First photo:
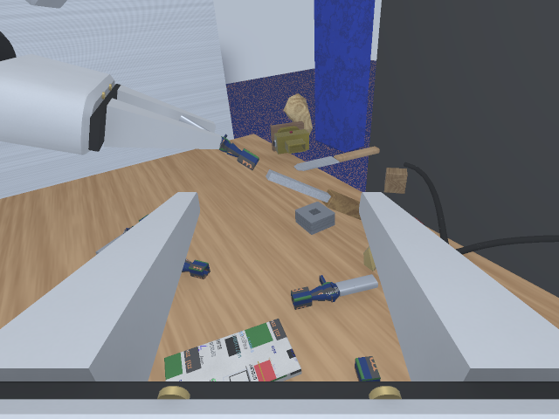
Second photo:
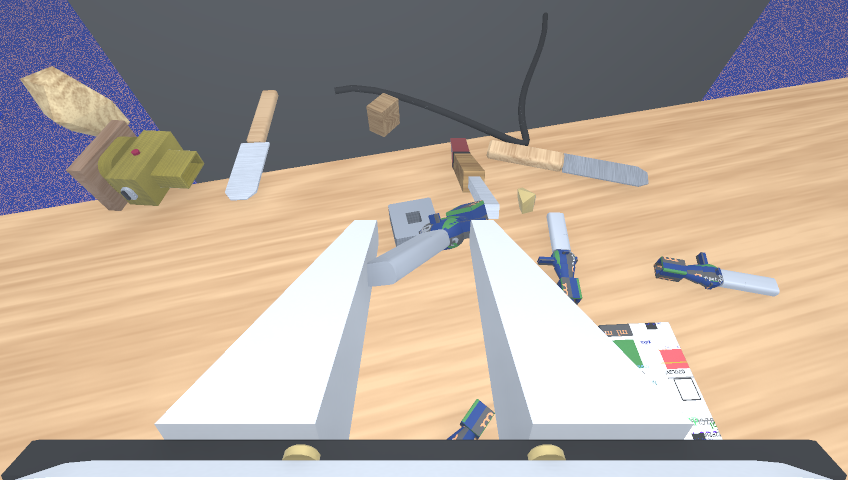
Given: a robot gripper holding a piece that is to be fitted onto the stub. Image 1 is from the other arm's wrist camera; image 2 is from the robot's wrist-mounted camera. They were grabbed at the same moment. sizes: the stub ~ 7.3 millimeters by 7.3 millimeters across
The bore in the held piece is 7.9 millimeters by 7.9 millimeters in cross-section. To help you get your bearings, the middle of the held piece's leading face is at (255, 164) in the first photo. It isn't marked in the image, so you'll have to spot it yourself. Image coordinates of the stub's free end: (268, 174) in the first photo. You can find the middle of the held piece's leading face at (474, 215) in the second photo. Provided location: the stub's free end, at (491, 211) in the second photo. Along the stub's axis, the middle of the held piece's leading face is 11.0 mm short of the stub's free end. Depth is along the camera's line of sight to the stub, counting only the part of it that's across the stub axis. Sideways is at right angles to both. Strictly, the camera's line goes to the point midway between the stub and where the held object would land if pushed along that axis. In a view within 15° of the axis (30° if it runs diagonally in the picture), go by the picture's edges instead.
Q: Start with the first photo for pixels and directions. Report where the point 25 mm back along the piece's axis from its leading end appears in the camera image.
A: (231, 149)

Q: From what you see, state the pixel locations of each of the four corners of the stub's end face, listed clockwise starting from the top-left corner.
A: (269, 169), (271, 172), (267, 179), (265, 176)

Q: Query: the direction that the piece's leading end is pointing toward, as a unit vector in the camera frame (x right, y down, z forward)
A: [0.86, 0.51, 0.02]

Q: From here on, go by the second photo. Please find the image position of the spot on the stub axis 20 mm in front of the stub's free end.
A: (499, 225)

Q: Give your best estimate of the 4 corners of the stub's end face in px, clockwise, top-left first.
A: (484, 204), (499, 204), (498, 219), (483, 219)

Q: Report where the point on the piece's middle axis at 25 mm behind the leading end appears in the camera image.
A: (451, 229)

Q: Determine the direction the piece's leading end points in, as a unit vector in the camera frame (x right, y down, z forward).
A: [0.49, -0.28, 0.82]

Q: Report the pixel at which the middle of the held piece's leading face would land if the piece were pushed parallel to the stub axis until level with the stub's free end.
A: (471, 208)

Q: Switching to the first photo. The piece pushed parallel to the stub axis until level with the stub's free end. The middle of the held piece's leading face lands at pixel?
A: (266, 168)

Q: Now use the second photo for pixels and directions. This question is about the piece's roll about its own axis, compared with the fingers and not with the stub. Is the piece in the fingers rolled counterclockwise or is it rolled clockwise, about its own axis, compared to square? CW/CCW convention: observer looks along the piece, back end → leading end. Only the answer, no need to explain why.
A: counterclockwise

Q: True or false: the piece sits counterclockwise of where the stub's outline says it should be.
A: True.

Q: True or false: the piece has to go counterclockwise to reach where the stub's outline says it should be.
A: False.

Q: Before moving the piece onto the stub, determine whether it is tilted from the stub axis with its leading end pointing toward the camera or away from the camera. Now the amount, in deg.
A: 16.9 degrees away

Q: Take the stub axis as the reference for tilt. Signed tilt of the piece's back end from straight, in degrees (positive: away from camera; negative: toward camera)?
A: -16.9°

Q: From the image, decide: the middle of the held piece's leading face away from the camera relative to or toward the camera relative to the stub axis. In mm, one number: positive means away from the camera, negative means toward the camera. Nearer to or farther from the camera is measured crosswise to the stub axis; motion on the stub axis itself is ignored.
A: -6

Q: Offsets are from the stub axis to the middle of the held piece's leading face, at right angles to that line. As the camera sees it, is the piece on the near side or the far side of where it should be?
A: the near side

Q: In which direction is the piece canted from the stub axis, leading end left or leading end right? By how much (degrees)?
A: 24.4 degrees right

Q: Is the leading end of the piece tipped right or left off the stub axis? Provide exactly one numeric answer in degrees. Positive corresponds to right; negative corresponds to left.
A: 24.4
